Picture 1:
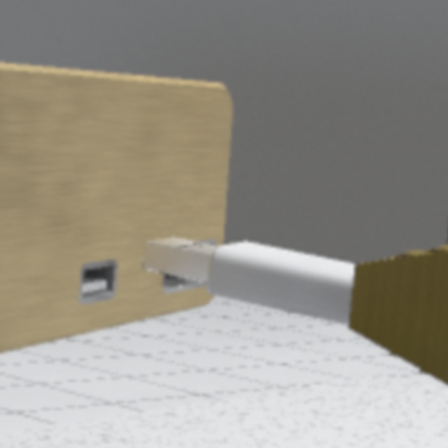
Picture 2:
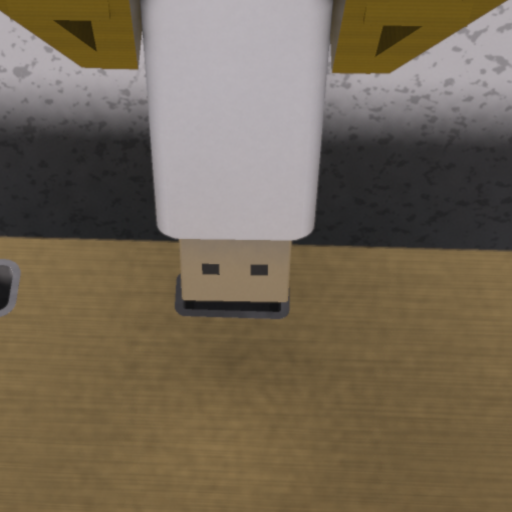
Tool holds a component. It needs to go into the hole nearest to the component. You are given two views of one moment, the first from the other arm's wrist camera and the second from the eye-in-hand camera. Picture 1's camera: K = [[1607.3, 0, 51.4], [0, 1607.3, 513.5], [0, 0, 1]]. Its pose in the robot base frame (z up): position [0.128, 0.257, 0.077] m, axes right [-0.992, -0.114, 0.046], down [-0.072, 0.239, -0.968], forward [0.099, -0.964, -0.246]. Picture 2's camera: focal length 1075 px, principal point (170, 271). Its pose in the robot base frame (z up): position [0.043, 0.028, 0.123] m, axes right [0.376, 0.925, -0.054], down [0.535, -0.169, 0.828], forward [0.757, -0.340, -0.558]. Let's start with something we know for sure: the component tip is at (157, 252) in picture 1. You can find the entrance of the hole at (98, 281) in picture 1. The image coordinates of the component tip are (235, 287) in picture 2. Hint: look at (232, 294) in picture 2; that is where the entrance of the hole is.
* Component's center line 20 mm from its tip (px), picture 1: (272, 277)
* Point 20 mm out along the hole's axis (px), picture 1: (210, 292)
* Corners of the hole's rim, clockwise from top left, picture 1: (83, 269), (114, 264), (113, 292), (81, 298)
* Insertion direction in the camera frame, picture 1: [-0.89, -0.15, 0.43]
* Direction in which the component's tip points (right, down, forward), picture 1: [-0.89, -0.26, 0.38]
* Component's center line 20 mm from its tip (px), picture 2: (235, 159)
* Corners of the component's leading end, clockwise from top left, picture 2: (183, 271), (287, 273), (288, 303), (181, 301)
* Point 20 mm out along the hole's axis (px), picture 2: (235, 196)
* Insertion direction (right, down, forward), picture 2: [0.03, 0.56, 0.83]
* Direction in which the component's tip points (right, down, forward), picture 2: [0.04, 0.65, 0.76]
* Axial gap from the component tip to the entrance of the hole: 10.4 mm
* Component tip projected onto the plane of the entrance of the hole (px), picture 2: (233, 333)
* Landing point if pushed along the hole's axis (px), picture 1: (99, 247)

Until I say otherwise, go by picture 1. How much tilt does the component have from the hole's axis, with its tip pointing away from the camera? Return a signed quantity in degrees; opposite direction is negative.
-2

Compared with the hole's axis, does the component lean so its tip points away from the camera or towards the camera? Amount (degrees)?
2° towards

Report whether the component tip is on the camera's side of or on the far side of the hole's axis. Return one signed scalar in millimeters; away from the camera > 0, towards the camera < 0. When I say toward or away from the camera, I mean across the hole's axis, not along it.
-0.8

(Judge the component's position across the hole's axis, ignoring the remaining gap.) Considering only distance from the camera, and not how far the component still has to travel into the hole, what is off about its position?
It is too close to the camera

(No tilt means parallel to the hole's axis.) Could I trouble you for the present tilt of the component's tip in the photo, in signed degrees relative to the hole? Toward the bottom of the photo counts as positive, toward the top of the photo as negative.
-6°

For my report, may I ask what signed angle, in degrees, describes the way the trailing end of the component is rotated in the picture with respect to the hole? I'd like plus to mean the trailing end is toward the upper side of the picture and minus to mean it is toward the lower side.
-6°
